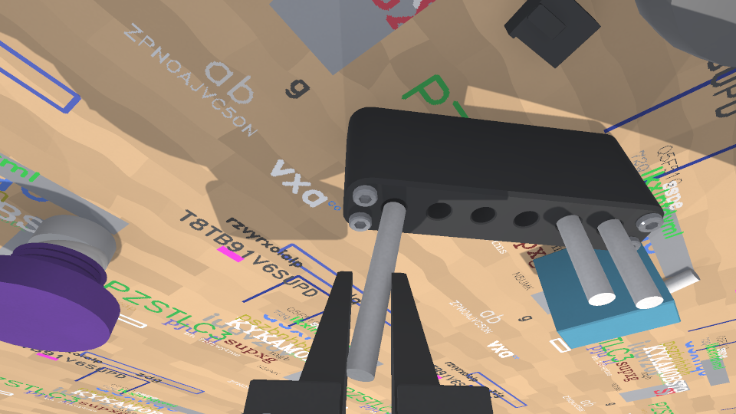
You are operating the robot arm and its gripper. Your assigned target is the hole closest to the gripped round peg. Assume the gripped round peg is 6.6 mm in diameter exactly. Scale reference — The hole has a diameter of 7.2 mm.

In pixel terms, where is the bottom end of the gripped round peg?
(394, 209)

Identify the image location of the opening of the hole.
(394, 207)

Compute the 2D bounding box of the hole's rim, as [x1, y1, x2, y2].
[381, 199, 406, 215]

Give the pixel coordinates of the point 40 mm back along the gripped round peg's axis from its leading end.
(367, 337)

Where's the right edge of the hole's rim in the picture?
(406, 206)

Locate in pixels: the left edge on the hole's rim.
(381, 208)

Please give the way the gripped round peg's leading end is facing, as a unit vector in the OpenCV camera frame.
[0.20, -0.72, 0.67]

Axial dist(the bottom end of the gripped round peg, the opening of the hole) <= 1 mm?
Yes

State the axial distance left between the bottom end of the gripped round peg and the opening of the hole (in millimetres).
0.8 mm

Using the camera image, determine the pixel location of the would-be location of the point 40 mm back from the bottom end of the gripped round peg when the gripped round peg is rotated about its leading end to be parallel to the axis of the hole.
(402, 340)

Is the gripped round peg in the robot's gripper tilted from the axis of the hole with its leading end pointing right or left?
Right

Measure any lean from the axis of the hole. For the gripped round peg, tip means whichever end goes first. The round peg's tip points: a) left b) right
b

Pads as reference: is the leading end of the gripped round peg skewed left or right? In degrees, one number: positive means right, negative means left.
10
